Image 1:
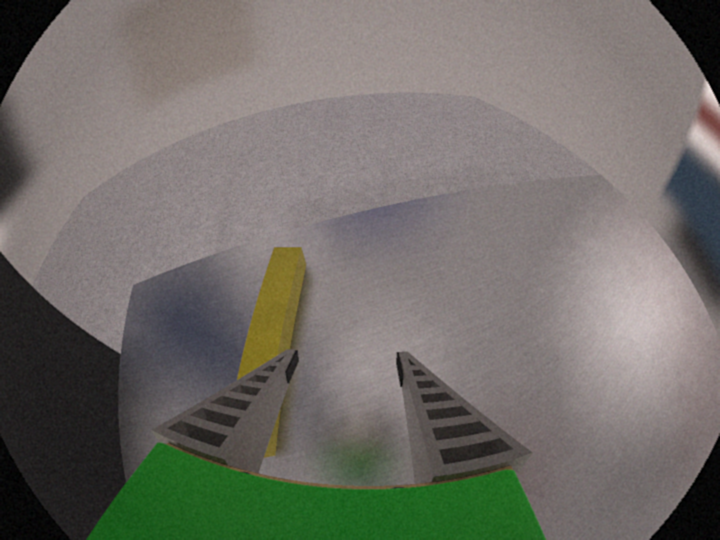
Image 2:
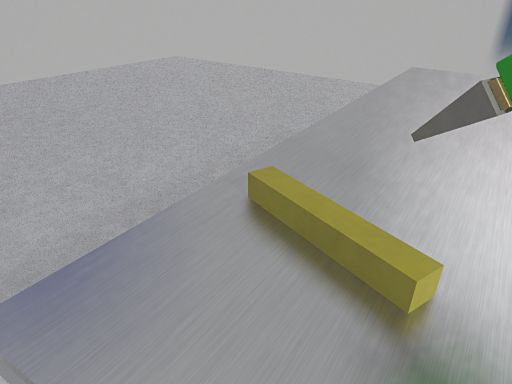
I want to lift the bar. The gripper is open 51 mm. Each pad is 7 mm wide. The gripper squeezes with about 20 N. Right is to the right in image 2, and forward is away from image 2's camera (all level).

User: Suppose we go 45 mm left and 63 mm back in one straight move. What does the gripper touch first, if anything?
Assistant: Nothing
